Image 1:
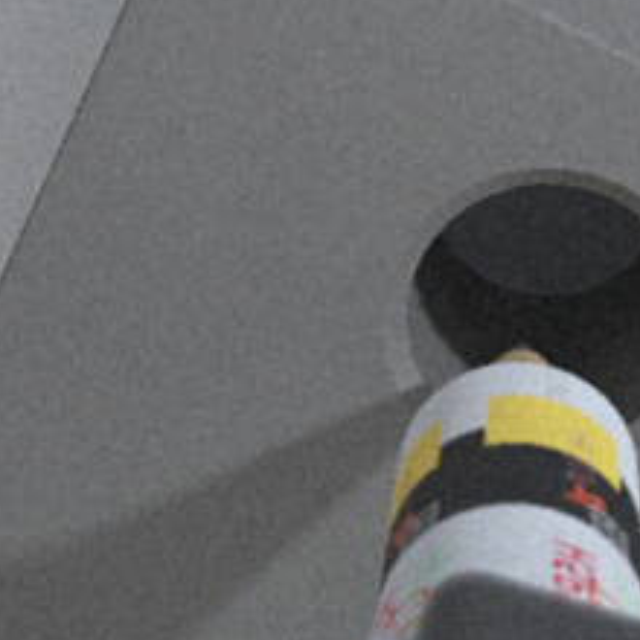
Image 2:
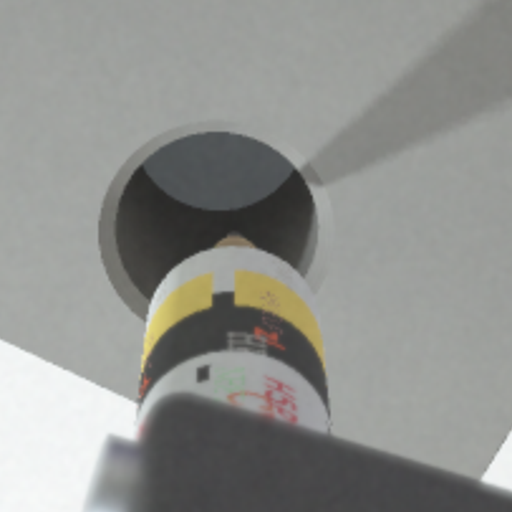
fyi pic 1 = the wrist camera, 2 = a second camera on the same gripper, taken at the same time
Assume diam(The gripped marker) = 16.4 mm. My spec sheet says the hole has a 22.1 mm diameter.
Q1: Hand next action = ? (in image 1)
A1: It's lined up and straight, so guide it straight in.
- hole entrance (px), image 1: [546, 326]
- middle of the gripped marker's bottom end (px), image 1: [521, 353]
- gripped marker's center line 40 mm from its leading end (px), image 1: [514, 561]
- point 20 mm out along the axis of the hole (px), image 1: [545, 417]
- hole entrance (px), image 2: [216, 235]
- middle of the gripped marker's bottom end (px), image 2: [234, 238]
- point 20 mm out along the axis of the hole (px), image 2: [214, 302]
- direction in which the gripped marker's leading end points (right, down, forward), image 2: [0.04, -0.38, 0.93]
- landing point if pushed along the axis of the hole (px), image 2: [234, 227]
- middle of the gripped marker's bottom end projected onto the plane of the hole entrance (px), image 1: [521, 337]
